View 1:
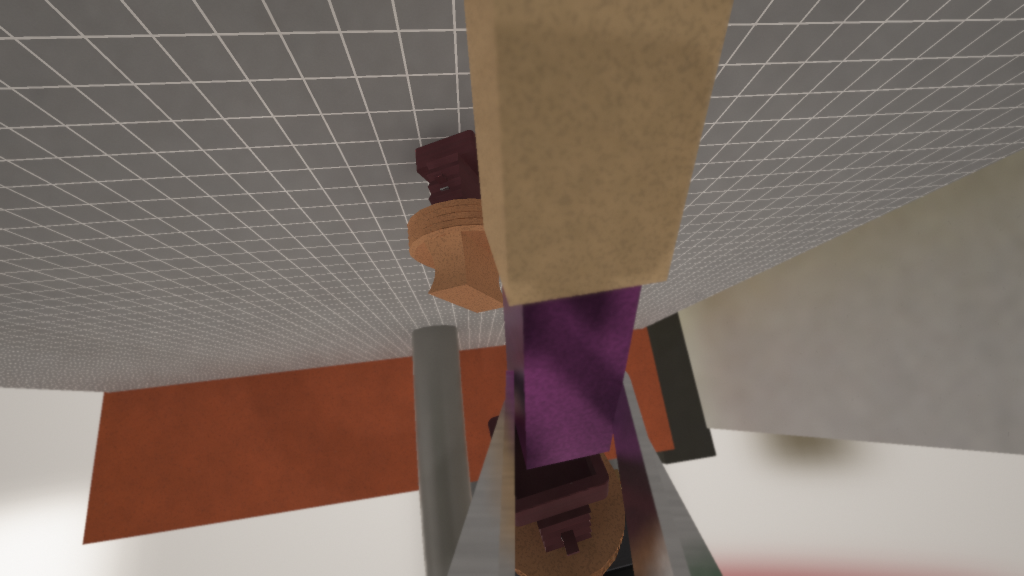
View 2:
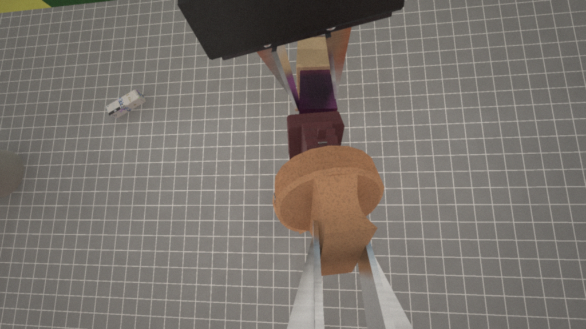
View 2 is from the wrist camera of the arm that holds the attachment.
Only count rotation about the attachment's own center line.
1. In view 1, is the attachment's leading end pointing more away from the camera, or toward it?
Toward
